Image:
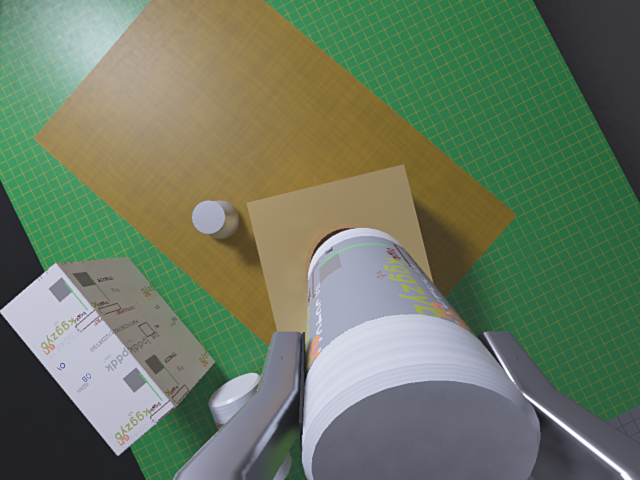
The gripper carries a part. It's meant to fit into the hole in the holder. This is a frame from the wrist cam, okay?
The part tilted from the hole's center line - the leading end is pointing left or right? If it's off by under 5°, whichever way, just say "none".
none
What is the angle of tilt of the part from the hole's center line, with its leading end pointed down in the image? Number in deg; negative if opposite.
-20
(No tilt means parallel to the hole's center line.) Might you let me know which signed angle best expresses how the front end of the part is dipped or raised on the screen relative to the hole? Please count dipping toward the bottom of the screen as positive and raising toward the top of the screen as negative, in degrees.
-20°
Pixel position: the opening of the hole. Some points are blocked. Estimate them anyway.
(349, 267)
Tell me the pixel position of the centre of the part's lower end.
(359, 275)
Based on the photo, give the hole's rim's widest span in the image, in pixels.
79 px
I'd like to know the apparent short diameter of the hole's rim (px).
78 px
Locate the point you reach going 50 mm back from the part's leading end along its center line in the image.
(382, 345)
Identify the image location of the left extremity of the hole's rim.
(309, 267)
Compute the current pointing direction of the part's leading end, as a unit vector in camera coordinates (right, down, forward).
[0.00, -0.34, 0.94]
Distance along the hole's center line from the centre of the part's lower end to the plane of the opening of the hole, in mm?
Unclear when looking along the axis: about 37 to 57 mm. A look from the side would help.
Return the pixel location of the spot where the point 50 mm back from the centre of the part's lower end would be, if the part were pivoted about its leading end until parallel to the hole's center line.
(381, 294)
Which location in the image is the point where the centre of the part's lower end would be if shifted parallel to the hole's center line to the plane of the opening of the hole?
(349, 266)
